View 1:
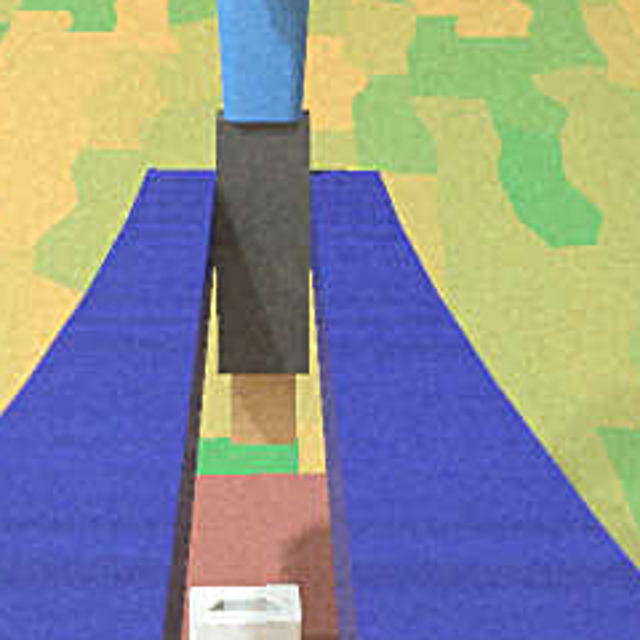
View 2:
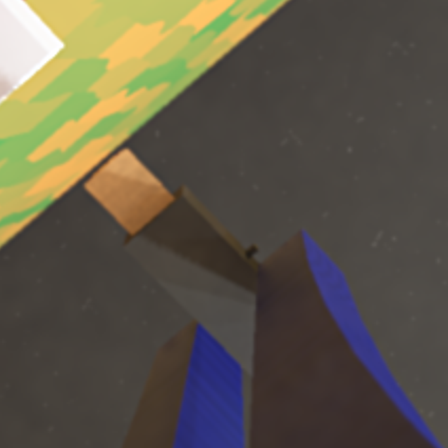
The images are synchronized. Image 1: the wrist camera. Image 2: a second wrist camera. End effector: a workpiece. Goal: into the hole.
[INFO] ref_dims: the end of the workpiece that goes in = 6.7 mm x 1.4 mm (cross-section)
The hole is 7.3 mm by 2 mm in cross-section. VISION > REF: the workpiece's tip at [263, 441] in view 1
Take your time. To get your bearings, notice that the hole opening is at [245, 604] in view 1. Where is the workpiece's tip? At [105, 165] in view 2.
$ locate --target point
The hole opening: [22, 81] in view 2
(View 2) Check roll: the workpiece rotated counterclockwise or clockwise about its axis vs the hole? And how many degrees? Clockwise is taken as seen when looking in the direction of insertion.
clockwise, 3 degrees

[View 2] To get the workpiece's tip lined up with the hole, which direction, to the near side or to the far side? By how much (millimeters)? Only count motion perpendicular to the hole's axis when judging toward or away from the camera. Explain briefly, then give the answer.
View 2: tip at [105, 165], hole at [22, 81]
View 1: tip at [263, 441], hole at [245, 604]
Let g be the gap along the axis, d the offset away from view 2's camera, and s the offset to the right in view 2
s ≈ 0.4 mm
In view 2 it looks 13.4 mm out along the axis: 1.0 g + 0.03 d = 13.4
In view 1 it looks 15.3 mm out along the axis: 0.8 g + 0.58 d + 0.15 s = 15.3
Solving: g = 13.2 mm, d = 8.1 mm
Final answer: near side, 8.1 mm

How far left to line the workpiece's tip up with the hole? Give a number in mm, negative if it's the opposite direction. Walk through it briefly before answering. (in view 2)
Tip at [105, 165], hole at [22, 81]
Gap along the axis ≈ 13.2 mm
Pushed straight in, it lands at [26, 80]
Its miss has a component of 3.4 px right
Scale that way ≈ 9.13 px/mm
Offset = 3.4 / 9.13 = 0.4 mm
Final answer: 0.4

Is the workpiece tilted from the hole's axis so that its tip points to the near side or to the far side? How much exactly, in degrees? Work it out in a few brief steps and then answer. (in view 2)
Tip at [105, 165]
20 mm back along its center line: [221, 284]
If it were straight, that would be at [220, 289]
The difference has a component of 2.6 px to the far side
At about 1.84 px/mm, that's 2.6 / 1.84 = 1.4 mm
Its rear end leans asin(1.4 / 20) = 4° that way, so its tip points to the near side
Final answer: near side, 4 degrees
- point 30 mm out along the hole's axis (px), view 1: [247, 325]
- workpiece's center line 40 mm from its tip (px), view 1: [263, 59]
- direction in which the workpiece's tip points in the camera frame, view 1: [0.00, 0.99, 0.15]
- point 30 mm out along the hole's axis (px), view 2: [209, 283]
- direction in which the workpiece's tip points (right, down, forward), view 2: [-0.66, -0.72, -0.21]
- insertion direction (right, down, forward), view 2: [-0.66, -0.74, -0.14]
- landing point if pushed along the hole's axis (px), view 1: [262, 555]
